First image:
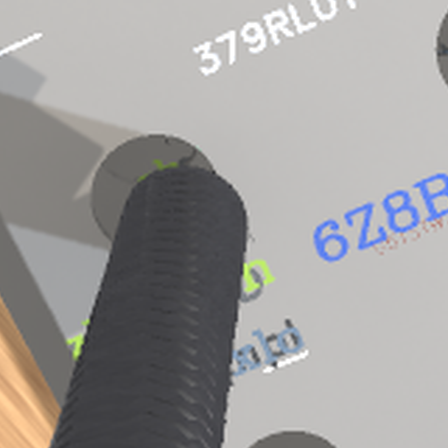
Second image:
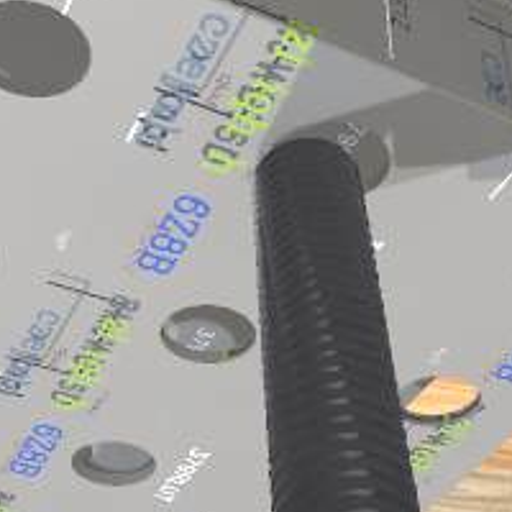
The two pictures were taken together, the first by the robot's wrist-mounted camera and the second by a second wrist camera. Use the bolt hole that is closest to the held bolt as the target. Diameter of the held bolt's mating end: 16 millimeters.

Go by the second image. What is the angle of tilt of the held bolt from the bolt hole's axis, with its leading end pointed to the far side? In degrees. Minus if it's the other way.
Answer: +10.4
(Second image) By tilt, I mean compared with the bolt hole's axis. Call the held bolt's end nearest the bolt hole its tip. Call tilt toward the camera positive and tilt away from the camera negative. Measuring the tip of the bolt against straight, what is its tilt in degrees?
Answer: -10.4°
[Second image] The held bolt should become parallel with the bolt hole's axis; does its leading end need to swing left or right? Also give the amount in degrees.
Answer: Right, 3.7 deg
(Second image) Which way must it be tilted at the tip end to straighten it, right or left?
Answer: right
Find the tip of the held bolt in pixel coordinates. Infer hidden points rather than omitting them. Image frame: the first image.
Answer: [185, 221]
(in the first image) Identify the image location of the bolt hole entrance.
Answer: [155, 197]
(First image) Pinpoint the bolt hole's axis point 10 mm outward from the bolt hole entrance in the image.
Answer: [159, 224]
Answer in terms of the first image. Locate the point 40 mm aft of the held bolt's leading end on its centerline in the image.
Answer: [147, 396]
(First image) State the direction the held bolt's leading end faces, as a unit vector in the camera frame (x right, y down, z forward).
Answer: [0.16, -0.49, 0.86]
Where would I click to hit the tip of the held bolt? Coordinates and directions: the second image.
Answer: [306, 180]
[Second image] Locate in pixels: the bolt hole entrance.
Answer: [334, 163]
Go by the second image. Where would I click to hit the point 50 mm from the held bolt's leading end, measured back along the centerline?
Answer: [336, 432]
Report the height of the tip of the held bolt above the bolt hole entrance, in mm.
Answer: 3 mm
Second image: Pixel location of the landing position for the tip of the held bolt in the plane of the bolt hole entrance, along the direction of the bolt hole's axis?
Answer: [305, 166]
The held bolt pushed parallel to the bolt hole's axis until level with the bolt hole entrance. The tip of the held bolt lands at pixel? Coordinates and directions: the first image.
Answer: [184, 213]
